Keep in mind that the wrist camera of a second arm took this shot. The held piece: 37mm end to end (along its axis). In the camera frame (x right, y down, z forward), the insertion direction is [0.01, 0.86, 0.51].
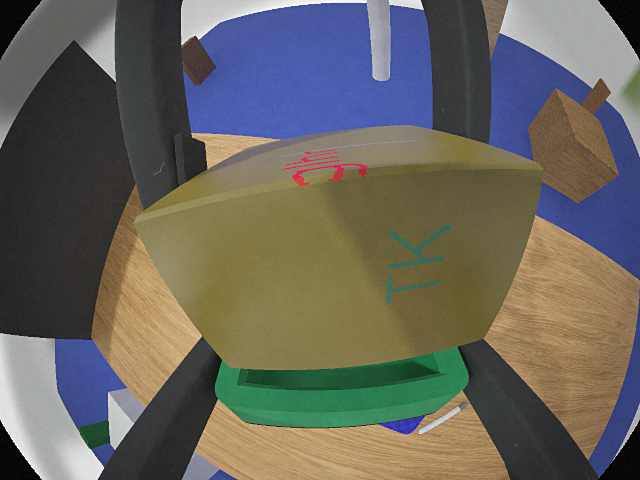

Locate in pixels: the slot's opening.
[340, 308]
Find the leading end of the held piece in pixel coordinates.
[348, 277]
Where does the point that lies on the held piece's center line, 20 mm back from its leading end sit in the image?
[341, 213]
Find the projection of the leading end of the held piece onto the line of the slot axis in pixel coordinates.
[343, 258]
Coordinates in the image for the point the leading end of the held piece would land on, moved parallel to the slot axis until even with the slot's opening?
[344, 328]
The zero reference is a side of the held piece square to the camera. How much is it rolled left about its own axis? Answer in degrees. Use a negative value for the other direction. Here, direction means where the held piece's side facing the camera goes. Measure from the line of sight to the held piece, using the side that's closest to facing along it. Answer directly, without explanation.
-1
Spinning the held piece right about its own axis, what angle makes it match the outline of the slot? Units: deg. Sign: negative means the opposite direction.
1
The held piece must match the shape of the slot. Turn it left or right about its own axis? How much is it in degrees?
1 degree right
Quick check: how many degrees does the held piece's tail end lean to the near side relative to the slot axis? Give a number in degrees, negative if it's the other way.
1
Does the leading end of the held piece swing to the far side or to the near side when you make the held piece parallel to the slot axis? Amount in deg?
1 degree to the near side
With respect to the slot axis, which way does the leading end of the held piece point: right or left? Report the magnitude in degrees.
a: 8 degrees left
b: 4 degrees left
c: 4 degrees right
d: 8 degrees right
d
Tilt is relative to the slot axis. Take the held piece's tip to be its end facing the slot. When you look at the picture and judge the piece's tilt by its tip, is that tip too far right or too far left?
The tip is too far right.
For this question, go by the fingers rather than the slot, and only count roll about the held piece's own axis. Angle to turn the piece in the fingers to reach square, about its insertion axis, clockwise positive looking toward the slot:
-14°
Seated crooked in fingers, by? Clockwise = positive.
+14°
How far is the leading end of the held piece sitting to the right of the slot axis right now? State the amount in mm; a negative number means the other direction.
1.8
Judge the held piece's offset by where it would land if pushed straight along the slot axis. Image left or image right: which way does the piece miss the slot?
Image right
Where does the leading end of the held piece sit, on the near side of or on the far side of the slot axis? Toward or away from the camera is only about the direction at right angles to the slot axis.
Near side
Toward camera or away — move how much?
9.2 mm away from the camera.
